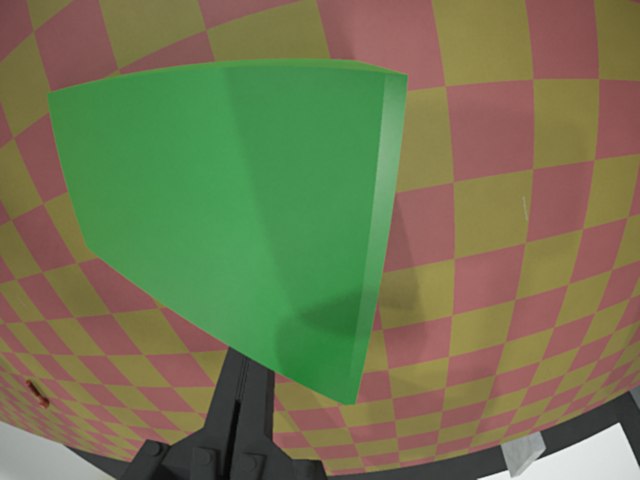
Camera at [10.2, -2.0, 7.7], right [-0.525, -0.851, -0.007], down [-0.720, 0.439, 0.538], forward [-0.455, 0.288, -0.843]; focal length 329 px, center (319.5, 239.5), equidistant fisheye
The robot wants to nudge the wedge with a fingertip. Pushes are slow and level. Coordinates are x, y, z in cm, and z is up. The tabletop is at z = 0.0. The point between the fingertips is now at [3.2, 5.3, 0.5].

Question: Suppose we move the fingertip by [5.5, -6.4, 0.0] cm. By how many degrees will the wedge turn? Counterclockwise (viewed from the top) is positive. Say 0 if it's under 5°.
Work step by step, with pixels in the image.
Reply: The push goes from [253, 360] to [325, 132].
In the image, it goes mostly up.
The center of mass is at [212, 190]. Projected to the push's height, it's at [226, 170].
The push's line passes right of the center of mass.
Pushing up, right of the center of mass, turns it counterclockwise.
Answer: 40
